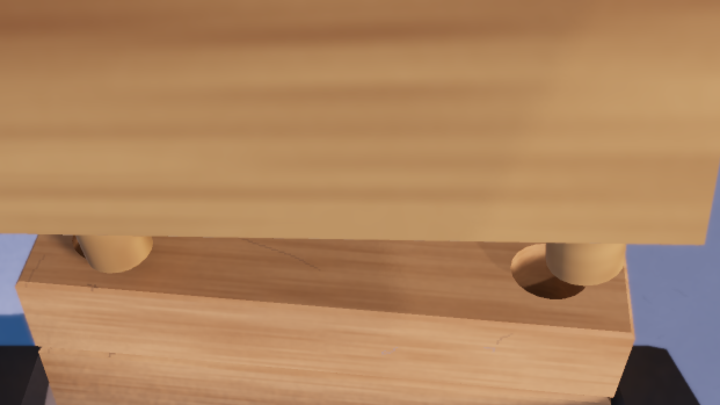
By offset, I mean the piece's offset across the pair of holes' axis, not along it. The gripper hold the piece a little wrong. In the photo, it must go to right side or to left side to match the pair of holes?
Left side

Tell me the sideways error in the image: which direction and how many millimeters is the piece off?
Right, 1.3 mm

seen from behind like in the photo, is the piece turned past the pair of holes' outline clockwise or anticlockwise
clockwise

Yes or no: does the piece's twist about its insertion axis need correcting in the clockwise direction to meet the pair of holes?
No

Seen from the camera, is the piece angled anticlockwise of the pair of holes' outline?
No

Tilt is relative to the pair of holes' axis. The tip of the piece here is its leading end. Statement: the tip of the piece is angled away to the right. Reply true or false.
true

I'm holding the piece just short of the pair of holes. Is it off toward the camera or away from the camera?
It's off toward the camera.

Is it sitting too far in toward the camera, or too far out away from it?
Too far in toward the camera
